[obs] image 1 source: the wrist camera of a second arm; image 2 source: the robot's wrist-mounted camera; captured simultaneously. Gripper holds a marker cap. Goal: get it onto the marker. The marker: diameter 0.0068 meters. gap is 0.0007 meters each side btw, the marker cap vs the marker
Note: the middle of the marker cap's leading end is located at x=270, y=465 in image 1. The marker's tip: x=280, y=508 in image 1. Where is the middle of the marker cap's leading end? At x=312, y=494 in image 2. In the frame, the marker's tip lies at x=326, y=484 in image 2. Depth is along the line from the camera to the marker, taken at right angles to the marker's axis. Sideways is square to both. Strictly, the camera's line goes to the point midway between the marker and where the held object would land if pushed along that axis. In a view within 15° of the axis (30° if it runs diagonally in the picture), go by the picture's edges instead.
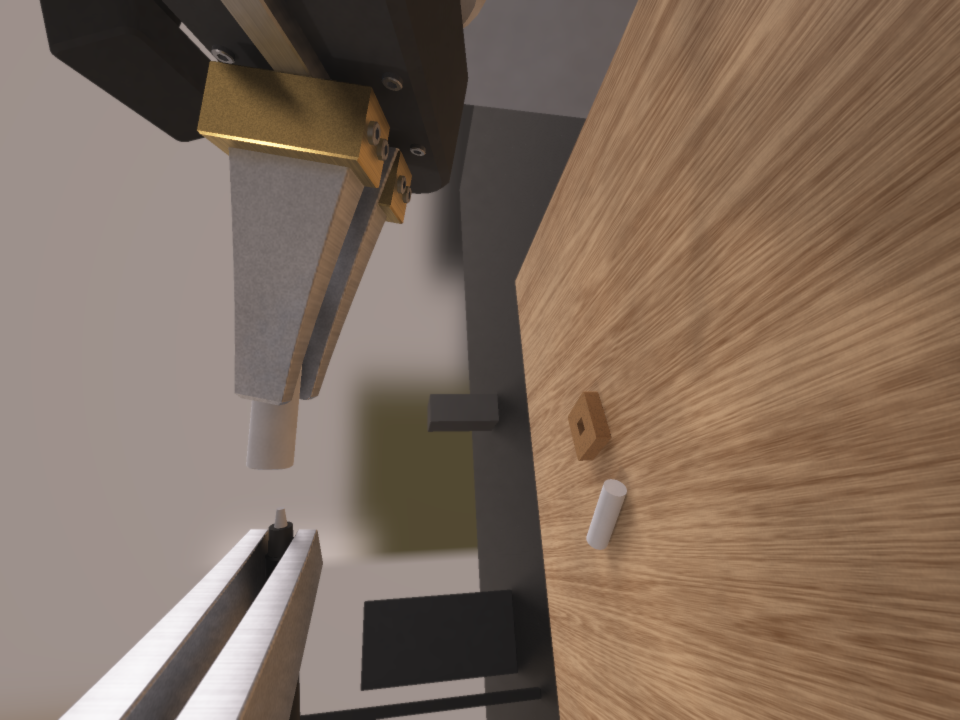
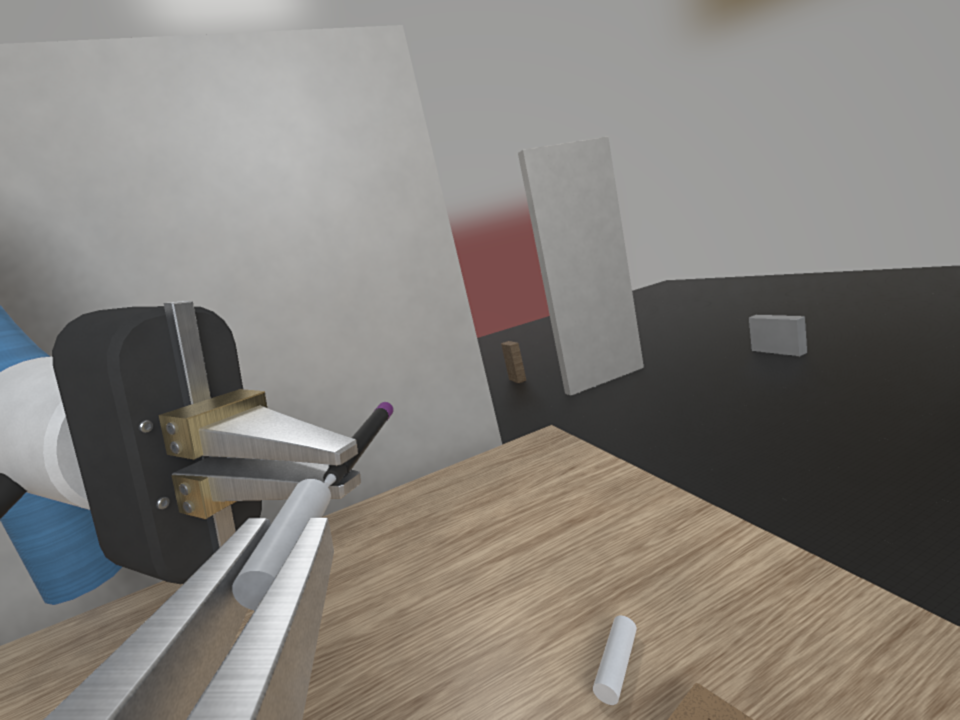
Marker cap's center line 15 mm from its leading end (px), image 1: x=275, y=411
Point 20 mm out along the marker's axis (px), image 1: x=279, y=436
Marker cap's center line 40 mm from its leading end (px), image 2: x=259, y=587
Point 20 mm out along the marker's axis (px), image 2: x=301, y=515
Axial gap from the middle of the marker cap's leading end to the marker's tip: 11.8 mm
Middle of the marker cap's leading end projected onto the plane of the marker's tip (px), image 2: x=326, y=477
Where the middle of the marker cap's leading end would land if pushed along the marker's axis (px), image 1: x=271, y=507
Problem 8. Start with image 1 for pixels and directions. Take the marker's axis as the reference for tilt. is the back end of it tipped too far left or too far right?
right
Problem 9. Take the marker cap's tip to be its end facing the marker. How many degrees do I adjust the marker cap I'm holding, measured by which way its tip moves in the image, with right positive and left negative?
6°
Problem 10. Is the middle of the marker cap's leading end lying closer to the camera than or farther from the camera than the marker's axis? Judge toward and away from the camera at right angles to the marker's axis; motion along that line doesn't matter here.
Farther
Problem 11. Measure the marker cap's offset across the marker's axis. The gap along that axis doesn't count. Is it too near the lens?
No
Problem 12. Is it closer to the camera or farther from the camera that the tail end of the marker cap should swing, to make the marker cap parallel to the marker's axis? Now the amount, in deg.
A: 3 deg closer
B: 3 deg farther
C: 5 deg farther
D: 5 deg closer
A
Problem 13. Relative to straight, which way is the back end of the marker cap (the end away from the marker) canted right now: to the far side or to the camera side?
Far side
